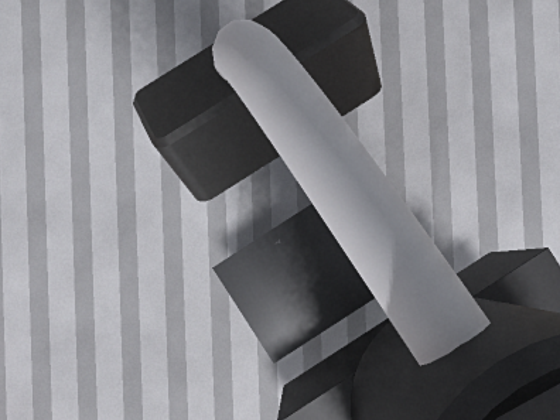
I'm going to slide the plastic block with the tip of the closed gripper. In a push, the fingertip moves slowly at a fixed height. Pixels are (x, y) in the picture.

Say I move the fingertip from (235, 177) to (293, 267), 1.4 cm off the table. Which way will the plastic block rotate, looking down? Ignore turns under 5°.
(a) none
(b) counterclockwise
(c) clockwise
a
